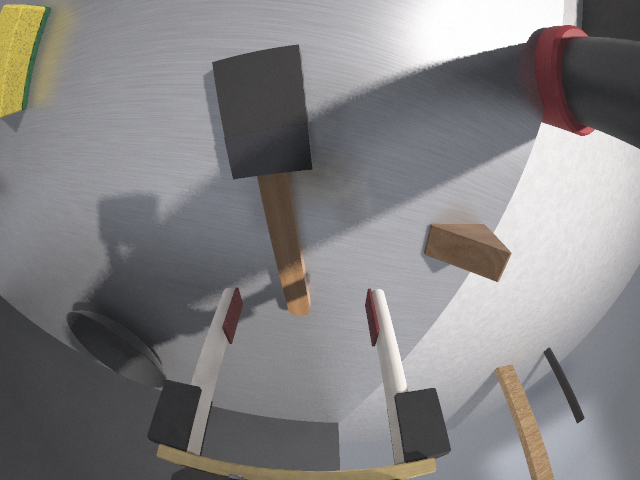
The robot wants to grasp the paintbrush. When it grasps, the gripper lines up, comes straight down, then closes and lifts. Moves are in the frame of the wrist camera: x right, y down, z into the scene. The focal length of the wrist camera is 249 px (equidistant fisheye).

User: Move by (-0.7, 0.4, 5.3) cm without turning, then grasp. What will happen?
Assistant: It's held firmly, and lifts cleanly.

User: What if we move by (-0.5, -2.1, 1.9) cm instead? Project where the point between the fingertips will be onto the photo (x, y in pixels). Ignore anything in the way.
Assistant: (297, 259)

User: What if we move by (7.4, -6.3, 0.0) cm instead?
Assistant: (423, 192)
